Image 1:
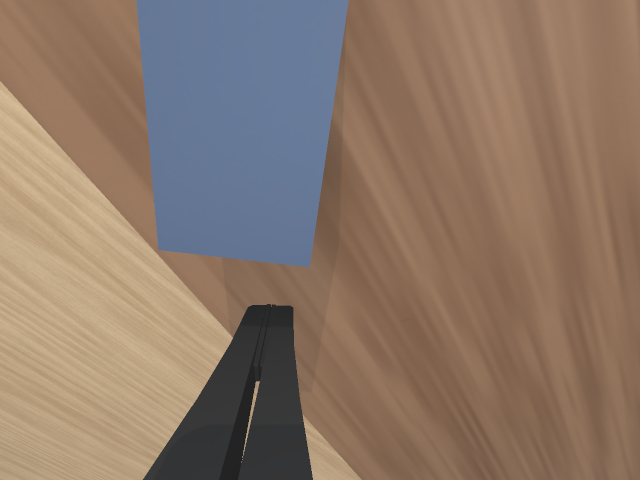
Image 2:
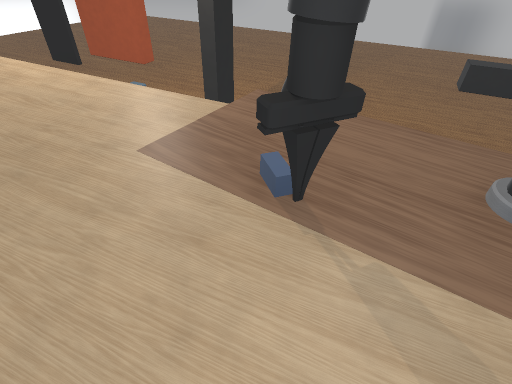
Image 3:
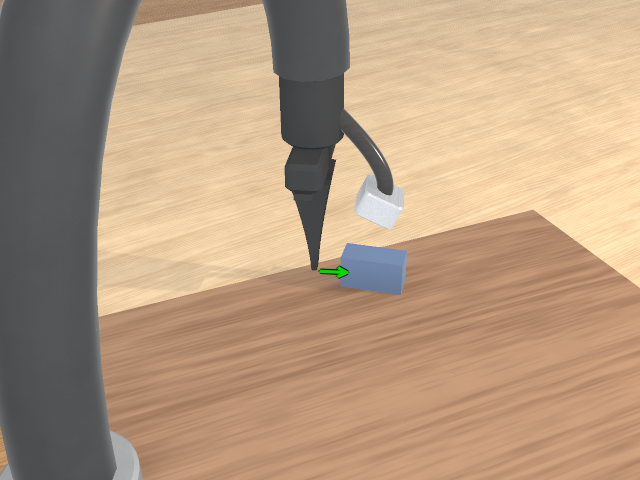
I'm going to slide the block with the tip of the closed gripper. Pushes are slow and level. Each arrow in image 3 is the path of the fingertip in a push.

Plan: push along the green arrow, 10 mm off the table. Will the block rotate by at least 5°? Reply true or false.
false

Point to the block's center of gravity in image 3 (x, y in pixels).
(373, 268)
